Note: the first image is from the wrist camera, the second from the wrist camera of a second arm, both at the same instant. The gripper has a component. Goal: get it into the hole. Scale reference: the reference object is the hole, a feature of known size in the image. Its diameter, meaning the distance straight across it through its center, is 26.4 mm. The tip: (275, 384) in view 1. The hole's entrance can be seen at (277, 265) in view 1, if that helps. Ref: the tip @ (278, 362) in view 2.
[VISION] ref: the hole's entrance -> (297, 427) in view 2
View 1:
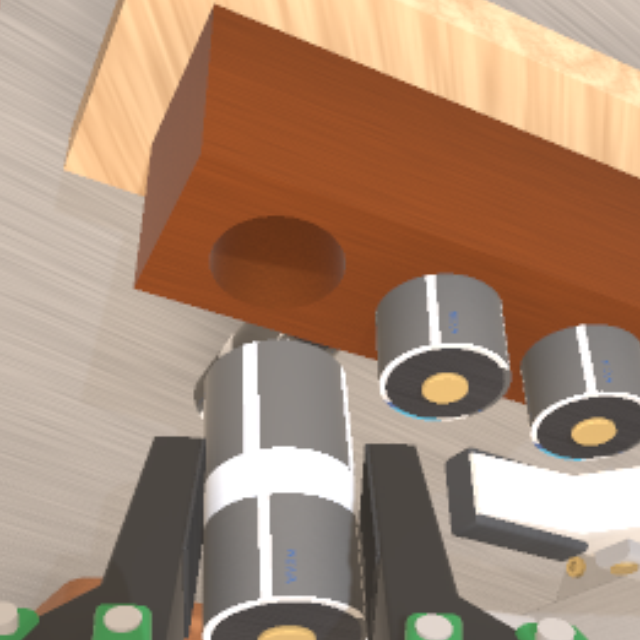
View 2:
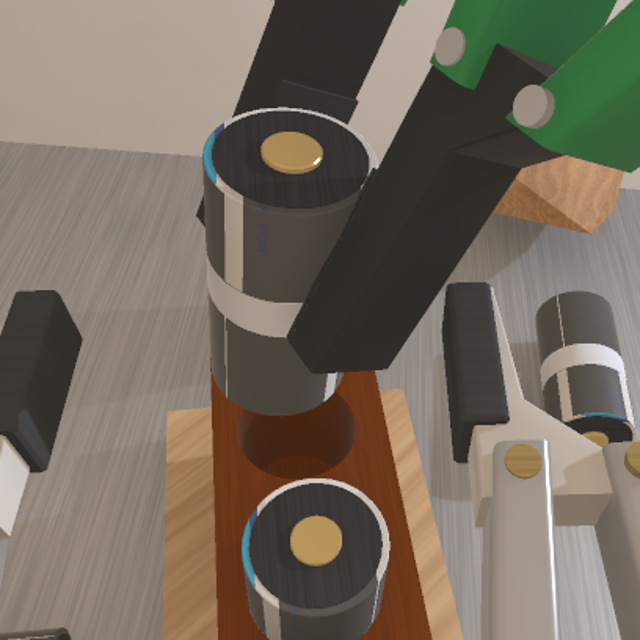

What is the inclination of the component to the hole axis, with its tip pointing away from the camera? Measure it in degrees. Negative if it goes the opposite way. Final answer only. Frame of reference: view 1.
+3

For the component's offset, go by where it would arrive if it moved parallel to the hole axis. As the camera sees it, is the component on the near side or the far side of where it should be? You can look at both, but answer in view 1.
the far side

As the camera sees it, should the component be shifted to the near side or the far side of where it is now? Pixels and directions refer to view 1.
the near side

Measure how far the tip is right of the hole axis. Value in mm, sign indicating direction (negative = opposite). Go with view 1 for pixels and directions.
+0.2

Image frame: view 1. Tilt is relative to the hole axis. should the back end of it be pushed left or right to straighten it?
left

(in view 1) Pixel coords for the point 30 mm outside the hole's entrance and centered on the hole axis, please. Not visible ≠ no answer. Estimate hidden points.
(274, 391)

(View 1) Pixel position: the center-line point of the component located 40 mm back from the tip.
(284, 579)

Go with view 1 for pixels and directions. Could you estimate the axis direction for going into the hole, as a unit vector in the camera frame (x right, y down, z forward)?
[0.00, -0.83, 0.56]

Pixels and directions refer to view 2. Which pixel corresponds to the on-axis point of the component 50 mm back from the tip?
(291, 155)

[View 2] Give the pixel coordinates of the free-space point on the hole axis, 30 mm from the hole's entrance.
(295, 339)

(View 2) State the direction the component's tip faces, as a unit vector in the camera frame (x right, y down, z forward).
[-0.14, 0.66, 0.74]

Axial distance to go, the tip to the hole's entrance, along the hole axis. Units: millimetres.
25.7 mm

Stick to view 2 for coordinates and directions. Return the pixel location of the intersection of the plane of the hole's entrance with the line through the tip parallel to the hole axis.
(281, 435)

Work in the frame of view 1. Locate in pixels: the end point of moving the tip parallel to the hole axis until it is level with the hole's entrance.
(278, 279)
